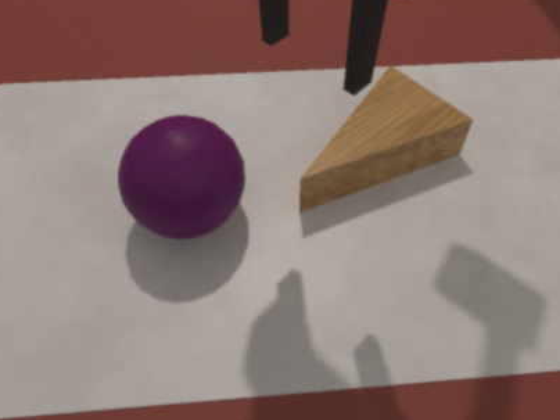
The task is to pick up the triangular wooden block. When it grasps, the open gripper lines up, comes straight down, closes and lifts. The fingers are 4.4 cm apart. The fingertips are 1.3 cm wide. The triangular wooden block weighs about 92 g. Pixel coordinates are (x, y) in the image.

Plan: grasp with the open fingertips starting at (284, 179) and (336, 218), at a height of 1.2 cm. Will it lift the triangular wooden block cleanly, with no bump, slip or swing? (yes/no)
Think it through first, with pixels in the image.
Way in: clear.
The fingers overlap it by 2.3 cm from their tips.
Width at the pads: 0.7 cm
Once gripped, the pads press on it about 15° from head-on.
Weight: about 92 g
Center of mass: (387, 135), 7.3 cm horizontally from the middle of where it's gripped
The pads can hold that.
Answer: yes
